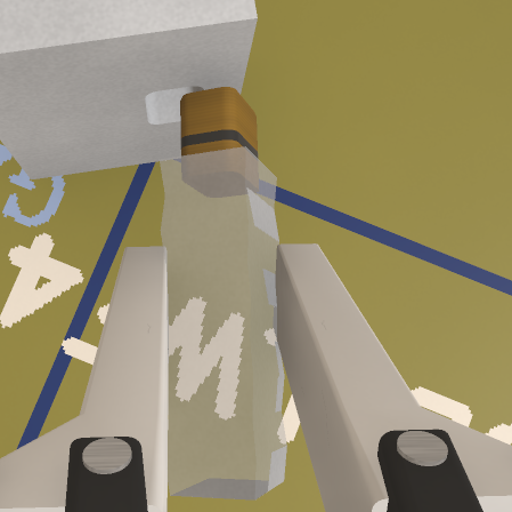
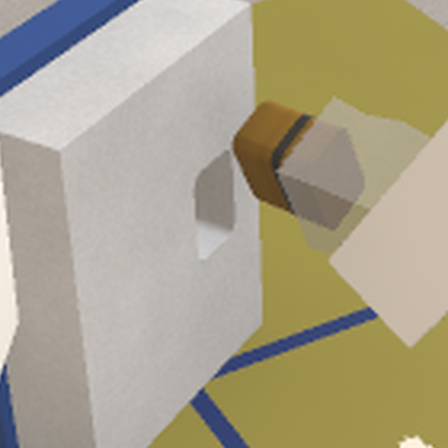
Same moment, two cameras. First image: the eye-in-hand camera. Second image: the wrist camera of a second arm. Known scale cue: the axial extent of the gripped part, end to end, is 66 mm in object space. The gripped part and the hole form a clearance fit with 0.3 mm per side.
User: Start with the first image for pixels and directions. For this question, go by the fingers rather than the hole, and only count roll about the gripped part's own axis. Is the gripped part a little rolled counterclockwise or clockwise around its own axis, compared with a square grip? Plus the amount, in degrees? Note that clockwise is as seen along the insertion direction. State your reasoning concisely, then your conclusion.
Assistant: Across its leading end, its midline runs from [194, 110] to [245, 101]
Square in the fingers, that would run from [192, 105] to [246, 105]
So it's rolled about 23° counterclockwise
Final answer: Counterclockwise, 23°
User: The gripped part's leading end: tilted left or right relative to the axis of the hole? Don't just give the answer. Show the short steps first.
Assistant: Leading end at [219, 105]
50 mm back along its center line: [227, 388]
If it were straight, that would be at [266, 385]
The difference has a component of 38.9 px left
At about 5.9 px/mm, that's 38.9 / 5.9 = 6.6 mm
Its back end leans asin(6.6 / 50) = 8° that way, so its leading end points right
Final answer: Right
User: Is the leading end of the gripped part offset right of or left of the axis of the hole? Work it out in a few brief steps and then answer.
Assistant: Leading end at [219, 105], hole at [174, 106]
Gap along the axis ≈ 3.9 mm
Pushed straight in, it lands at [216, 85]
Its miss has a component of 44.2 px right
Scale that way ≈ 5.43 px/mm
Offset = 44.2 / 5.43 = 8.1 mm
Final answer: Right
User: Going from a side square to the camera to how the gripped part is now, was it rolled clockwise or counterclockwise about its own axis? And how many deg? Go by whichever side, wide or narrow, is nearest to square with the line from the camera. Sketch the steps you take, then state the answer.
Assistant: Across its leading end, its midline runs from [194, 110] to [245, 101]
Square to the camera, that would run from [192, 106] to [246, 104]
So it's rolled about 19° counterclockwise
Final answer: Counterclockwise, 19°
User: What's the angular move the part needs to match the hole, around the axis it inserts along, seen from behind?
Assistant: 23 degrees clockwise
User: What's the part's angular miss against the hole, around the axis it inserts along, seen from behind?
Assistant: 23 degrees counterclockwise
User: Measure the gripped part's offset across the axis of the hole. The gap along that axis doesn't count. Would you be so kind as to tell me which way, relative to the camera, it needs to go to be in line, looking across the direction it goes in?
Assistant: Away from the camera
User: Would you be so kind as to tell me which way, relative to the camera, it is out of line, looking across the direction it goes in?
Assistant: Toward the camera
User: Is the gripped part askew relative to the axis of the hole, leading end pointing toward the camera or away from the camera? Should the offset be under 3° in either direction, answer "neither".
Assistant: neither
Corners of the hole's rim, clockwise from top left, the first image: [144, 93], [204, 84], [201, 118], [148, 125]
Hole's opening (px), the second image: [215, 205]
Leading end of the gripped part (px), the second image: [260, 149]
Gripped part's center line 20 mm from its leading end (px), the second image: [367, 191]
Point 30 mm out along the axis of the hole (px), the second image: [389, 260]
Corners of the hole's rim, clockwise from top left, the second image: [193, 178], [231, 144], [235, 230], [198, 265]
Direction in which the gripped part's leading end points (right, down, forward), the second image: [-0.81, -0.34, 0.48]
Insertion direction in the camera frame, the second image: [-0.88, -0.27, 0.38]
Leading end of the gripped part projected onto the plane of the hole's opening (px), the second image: [239, 143]
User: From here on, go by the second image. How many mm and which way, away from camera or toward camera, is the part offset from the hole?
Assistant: 1.6 mm away from the camera.
